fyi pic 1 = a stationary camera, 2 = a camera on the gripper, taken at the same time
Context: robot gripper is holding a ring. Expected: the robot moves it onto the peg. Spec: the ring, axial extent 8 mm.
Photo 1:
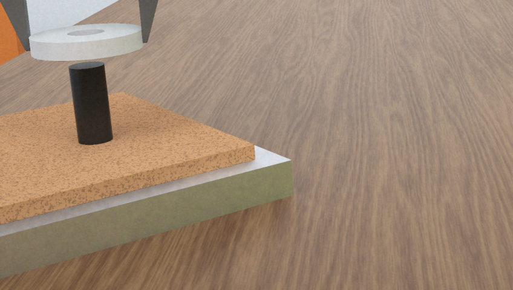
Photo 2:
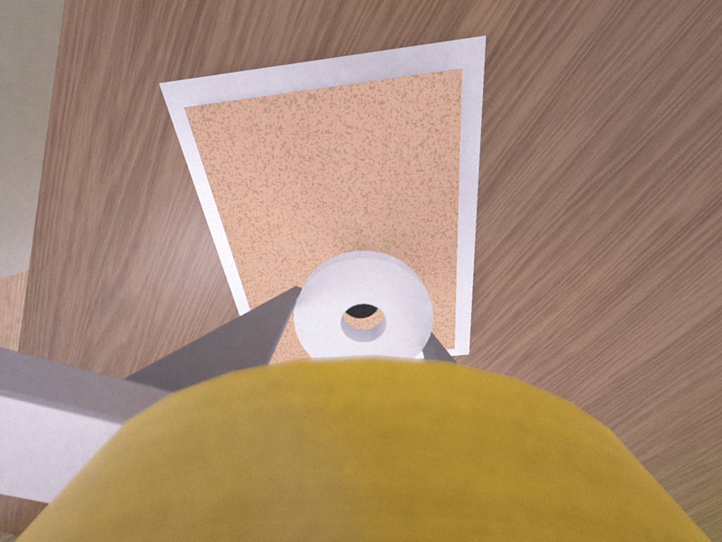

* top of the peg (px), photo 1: [86, 65]
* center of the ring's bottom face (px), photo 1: [87, 50]
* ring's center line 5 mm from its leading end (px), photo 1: [86, 39]
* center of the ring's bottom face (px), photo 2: [363, 311]
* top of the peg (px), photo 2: [360, 302]
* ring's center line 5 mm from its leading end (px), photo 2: [363, 318]
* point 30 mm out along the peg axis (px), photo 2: [357, 350]
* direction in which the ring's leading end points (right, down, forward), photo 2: [0.00, -0.39, 0.92]
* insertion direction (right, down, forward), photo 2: [0.01, -0.40, 0.92]
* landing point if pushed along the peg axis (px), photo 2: [363, 302]
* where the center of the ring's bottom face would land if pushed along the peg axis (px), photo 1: [89, 64]

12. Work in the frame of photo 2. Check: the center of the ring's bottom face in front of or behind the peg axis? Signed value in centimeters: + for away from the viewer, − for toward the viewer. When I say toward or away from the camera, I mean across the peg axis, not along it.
0.04

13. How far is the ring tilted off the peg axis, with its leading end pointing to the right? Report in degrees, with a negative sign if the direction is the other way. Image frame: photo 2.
-0.7
